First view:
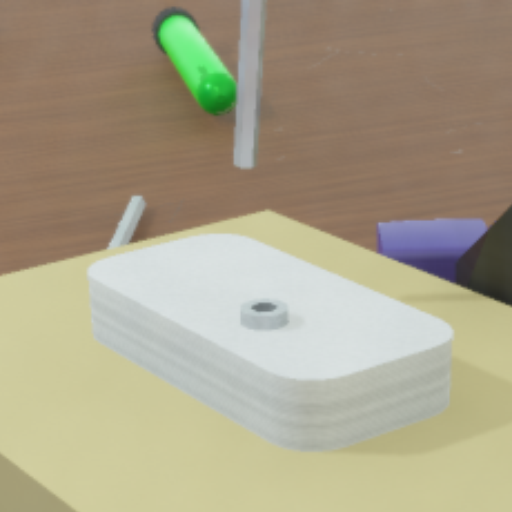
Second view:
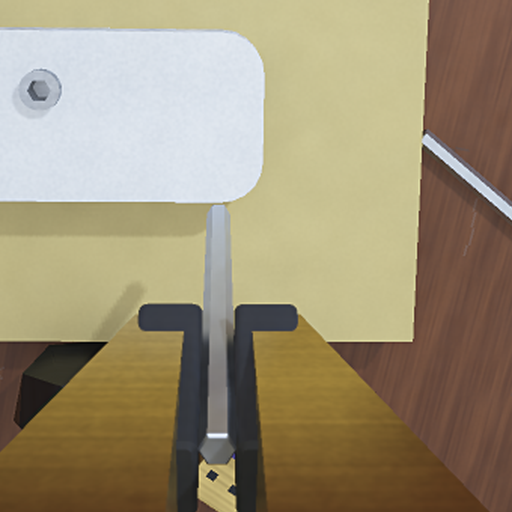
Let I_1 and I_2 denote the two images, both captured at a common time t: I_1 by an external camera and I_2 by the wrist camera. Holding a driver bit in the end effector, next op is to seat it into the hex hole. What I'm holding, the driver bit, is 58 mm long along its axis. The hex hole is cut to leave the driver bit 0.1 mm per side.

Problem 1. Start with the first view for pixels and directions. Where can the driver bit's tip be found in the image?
(245, 166)

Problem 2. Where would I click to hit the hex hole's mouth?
(264, 307)

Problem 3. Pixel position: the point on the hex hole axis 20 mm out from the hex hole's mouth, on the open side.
(261, 160)

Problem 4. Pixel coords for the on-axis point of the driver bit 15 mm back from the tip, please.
(250, 63)

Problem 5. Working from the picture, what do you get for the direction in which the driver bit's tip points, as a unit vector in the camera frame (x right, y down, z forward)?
[-0.05, 0.90, 0.44]

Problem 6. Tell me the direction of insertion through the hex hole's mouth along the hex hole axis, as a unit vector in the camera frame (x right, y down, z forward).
[0.03, 0.87, 0.49]

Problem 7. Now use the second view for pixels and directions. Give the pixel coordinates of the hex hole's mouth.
(38, 90)

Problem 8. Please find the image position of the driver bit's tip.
(218, 213)

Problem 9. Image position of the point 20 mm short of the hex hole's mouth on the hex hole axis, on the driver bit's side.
(8, 108)

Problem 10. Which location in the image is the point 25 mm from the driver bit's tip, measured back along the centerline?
(218, 284)

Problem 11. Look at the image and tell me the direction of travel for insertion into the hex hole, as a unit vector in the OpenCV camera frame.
[-0.03, -0.16, 0.99]

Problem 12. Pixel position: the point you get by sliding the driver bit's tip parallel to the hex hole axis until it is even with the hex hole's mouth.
(218, 198)

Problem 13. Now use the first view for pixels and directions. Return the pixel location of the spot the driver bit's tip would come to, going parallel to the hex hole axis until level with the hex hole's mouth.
(246, 228)

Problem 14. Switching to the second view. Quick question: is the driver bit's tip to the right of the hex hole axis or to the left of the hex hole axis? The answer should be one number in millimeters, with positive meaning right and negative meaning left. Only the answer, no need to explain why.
28.8

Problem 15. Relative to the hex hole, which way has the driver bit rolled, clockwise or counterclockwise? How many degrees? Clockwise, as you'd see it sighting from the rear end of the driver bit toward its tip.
0.0°

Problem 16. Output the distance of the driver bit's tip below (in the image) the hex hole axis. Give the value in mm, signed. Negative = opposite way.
18.0

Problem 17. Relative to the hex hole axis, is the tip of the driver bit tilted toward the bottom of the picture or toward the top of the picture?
up
